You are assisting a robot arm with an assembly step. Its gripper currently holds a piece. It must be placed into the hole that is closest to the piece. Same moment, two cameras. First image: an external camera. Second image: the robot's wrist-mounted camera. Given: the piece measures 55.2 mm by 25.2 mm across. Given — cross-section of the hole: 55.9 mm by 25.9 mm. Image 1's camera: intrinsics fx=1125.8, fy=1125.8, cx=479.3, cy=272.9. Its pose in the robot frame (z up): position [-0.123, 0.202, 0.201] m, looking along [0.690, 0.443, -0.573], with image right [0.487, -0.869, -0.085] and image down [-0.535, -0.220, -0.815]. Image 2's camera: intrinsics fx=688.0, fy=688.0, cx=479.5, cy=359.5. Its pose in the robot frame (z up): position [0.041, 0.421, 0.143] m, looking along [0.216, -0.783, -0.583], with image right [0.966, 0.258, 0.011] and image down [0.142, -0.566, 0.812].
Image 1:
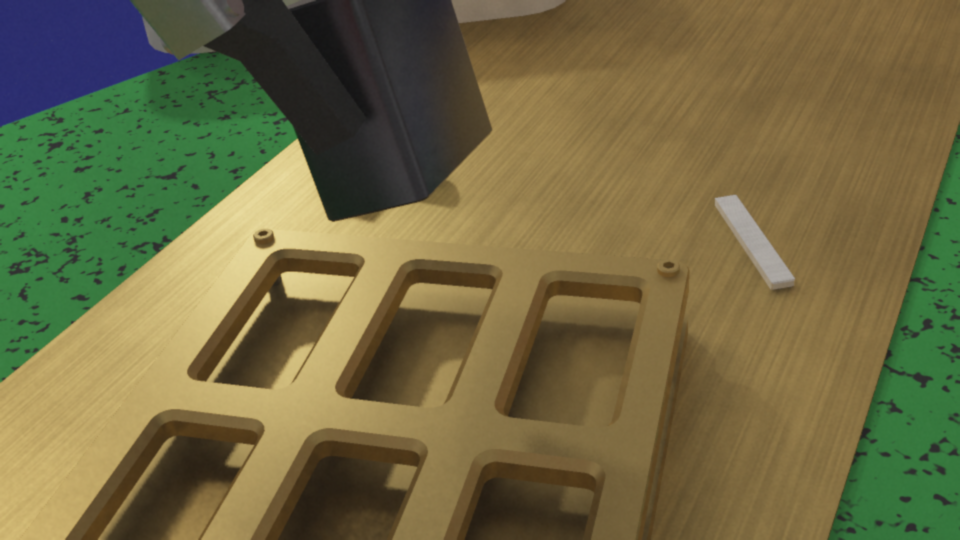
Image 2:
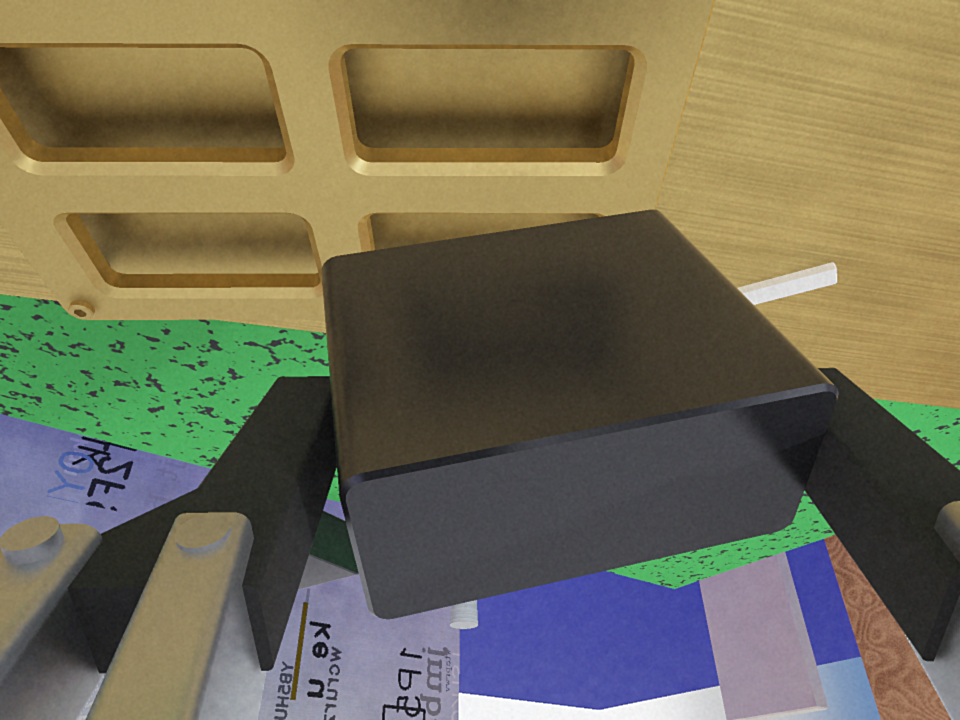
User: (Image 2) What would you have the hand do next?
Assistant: Swing the piece's back end 13° left and 17° farther from the camera, pivoting on its leading end. Shift the piece 1.3 mm left and 3.3 mm closer to the camera. Then guide it straight in.
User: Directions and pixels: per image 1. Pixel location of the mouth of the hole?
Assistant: [423, 326]
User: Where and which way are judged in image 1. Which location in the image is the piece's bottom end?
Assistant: [416, 173]
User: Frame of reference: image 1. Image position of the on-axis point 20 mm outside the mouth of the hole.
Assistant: [414, 263]
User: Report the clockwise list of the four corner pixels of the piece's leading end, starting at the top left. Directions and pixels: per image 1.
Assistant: [328, 223], [409, 151], [493, 130], [425, 200]
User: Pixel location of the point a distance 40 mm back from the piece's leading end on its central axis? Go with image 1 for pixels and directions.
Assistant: [360, 9]
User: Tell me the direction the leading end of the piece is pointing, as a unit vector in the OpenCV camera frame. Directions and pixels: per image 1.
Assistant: [0.30, 0.90, 0.30]
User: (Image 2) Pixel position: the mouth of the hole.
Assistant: [487, 116]
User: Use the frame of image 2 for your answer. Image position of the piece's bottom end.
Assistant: [500, 298]
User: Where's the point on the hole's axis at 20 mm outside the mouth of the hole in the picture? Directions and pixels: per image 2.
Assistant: [489, 182]
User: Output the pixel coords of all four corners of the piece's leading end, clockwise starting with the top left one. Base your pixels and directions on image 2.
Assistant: [322, 259], [661, 209], [646, 331], [348, 383]
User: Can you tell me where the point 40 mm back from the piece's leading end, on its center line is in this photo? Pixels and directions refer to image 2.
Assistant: [581, 472]
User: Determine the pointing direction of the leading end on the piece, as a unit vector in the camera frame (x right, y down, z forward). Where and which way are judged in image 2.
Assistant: [-0.22, -0.59, 0.78]
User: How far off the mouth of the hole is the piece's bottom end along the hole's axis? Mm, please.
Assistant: 45.3 mm
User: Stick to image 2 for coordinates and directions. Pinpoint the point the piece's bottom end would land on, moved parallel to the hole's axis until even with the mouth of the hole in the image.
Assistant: [494, 129]
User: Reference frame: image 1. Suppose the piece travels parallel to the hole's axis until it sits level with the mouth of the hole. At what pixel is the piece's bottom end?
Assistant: [437, 324]
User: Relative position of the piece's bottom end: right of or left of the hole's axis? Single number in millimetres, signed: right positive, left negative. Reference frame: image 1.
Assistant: +3.5
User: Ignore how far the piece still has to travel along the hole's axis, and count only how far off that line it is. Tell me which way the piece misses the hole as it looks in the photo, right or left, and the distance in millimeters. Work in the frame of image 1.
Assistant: Right, 3.5 millimeters
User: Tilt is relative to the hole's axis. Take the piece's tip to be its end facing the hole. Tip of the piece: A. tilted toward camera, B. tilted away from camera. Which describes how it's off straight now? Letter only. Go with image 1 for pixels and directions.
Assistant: A
